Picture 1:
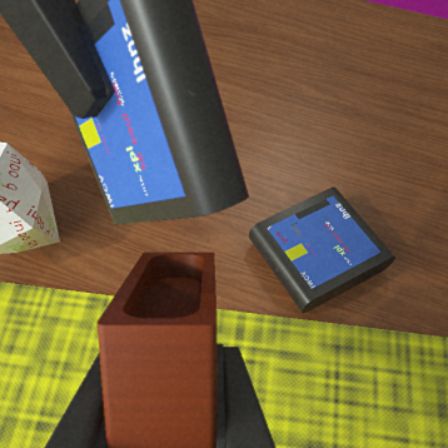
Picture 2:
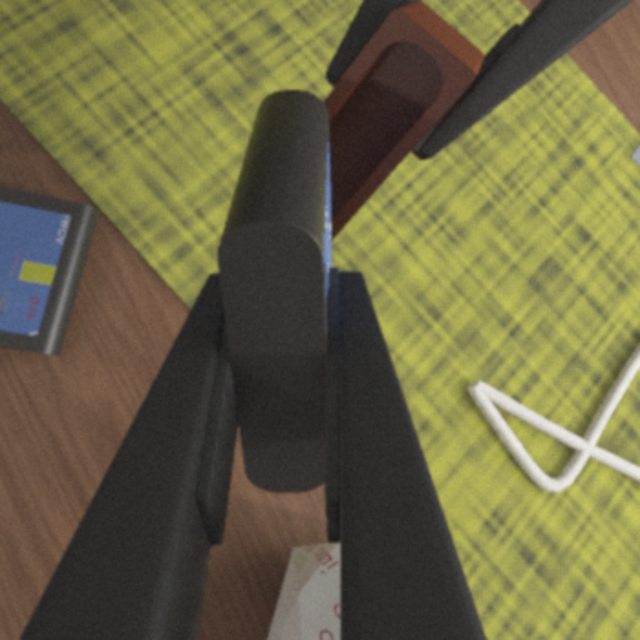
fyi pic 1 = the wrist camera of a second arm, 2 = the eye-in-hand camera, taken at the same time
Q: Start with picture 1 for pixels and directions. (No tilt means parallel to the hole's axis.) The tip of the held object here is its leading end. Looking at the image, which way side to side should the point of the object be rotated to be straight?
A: Left
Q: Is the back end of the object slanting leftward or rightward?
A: It slants leftward.
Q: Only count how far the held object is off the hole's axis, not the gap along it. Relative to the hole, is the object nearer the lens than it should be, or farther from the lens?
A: Farther
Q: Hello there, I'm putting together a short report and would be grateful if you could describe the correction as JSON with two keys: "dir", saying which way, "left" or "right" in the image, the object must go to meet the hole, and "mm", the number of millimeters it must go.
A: {"dir": "left", "mm": 0.8}
